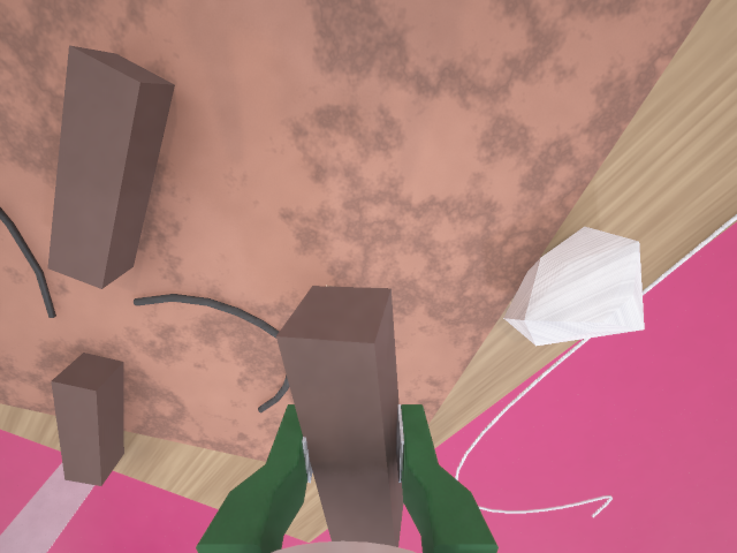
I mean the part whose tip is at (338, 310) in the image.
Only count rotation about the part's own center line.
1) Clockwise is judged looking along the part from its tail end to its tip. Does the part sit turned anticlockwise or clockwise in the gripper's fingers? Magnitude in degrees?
Anticlockwise, 12 deg

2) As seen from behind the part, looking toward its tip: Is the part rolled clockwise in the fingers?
No

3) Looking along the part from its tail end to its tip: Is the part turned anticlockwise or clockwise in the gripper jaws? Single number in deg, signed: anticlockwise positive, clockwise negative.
12
